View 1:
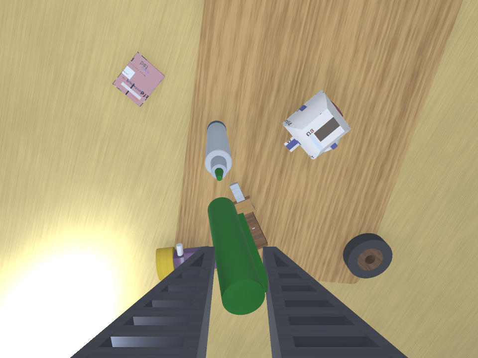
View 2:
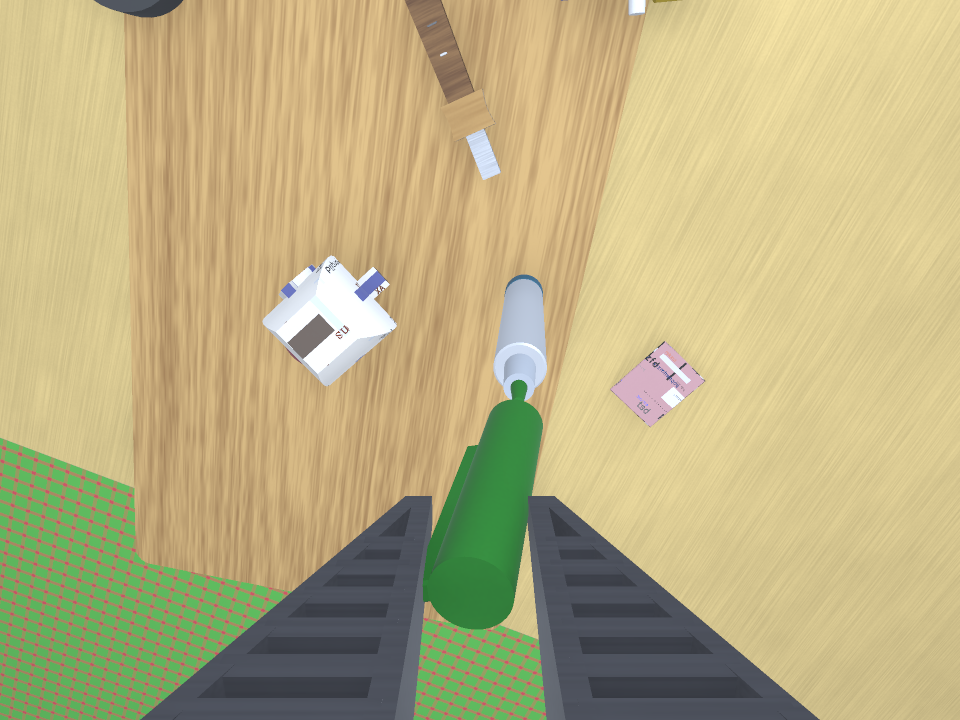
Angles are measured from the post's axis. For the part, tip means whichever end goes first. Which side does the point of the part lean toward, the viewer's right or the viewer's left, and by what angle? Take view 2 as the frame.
The viewer's right, 5°
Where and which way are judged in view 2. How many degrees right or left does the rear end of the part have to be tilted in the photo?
5° right.
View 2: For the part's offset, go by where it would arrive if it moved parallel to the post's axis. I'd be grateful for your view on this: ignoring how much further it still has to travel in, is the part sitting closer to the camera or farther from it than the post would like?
closer
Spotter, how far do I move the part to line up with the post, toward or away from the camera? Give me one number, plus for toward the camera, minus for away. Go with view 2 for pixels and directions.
-5.6 mm
